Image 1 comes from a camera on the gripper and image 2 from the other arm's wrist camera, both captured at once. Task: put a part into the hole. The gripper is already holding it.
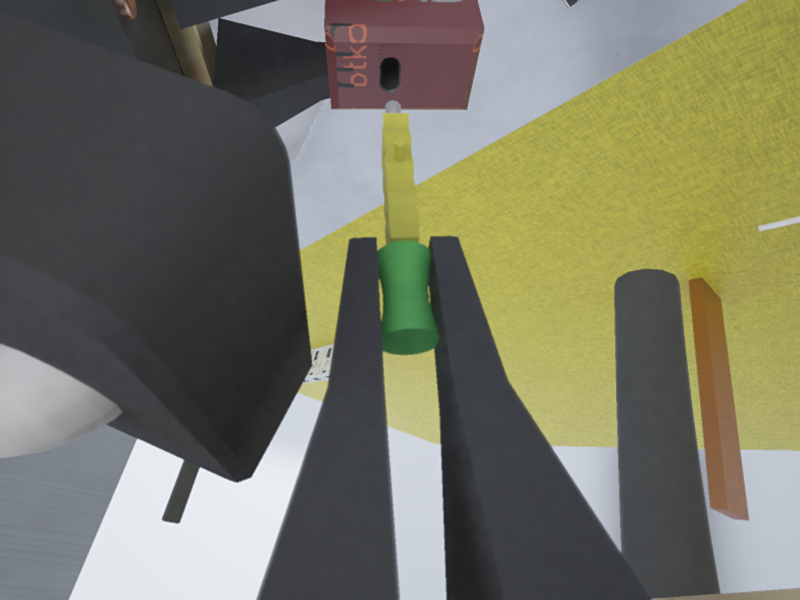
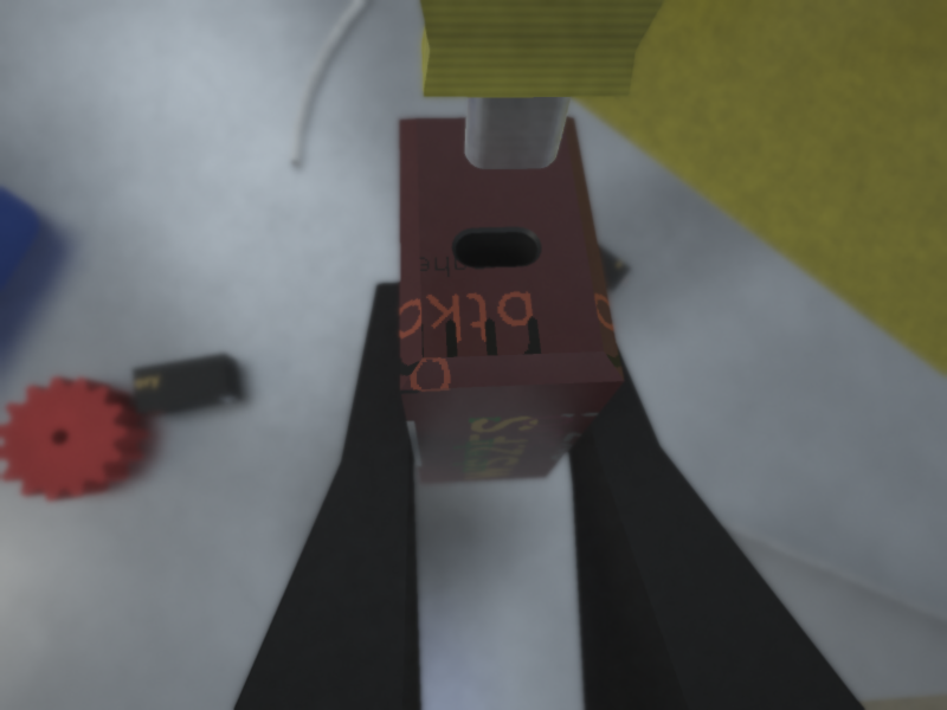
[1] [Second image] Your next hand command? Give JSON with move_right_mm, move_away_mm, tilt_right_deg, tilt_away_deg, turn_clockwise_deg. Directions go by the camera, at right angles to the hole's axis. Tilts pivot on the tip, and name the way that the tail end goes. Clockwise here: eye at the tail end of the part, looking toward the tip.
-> {"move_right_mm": 0.0, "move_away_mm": 0.1, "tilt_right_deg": 0, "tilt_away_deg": 0, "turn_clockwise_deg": 0}
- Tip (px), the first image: [392, 114]
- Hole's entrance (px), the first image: [390, 75]
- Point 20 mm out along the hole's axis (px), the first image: [395, 148]
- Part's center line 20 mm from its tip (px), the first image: [398, 197]
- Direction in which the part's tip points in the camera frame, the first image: [-0.05, -0.87, 0.49]
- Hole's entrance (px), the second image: [496, 247]
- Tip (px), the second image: [510, 154]
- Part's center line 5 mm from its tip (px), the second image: [519, 94]
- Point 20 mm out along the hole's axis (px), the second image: [527, 35]
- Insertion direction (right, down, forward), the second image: [-0.04, 0.42, 0.91]
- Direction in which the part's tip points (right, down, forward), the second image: [-0.05, 0.42, 0.91]
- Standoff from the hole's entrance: 11 mm
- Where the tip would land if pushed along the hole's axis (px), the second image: [496, 248]
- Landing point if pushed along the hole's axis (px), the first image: [389, 75]
